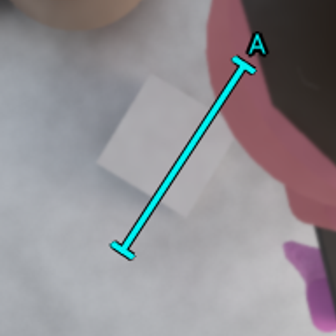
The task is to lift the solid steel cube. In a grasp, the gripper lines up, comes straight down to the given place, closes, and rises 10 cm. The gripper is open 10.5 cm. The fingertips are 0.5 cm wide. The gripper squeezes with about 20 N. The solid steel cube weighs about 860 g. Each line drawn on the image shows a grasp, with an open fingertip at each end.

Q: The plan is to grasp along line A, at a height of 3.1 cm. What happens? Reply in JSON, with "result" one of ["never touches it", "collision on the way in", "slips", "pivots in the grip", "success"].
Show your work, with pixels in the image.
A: Open fingertips: (122, 250) and (244, 65)
Way in: clear.
The fingers overlap it by 1.7 cm from their tips.
Width at the pads: 4.7 cm
Once gripped, the pads press on it head-on.
Weight: about 860 g
Center of mass: (166, 147), 0.9 cm horizontally from the middle of where it's gripped
The pads can hold that.
Answer: {"result": "success"}
